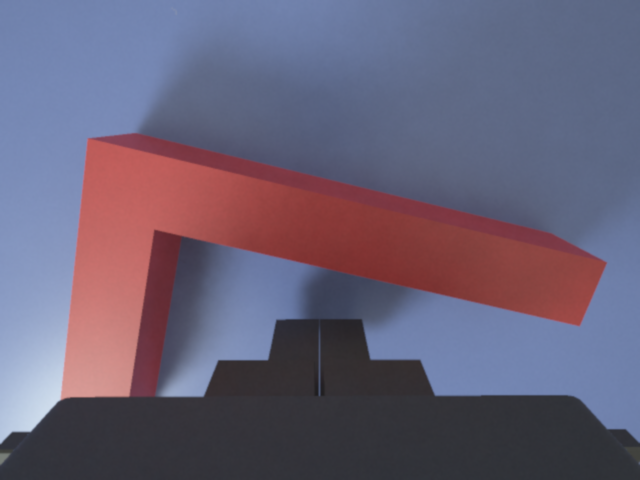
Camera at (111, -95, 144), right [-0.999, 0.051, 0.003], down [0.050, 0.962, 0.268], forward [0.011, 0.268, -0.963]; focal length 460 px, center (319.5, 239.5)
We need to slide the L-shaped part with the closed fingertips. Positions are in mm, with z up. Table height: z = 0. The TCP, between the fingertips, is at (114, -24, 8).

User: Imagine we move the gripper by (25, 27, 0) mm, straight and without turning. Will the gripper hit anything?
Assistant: No

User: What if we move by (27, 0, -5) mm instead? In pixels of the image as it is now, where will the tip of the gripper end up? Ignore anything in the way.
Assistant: (238, 336)

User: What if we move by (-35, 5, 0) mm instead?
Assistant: (425, 348)

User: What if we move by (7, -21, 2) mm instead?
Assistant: (293, 282)
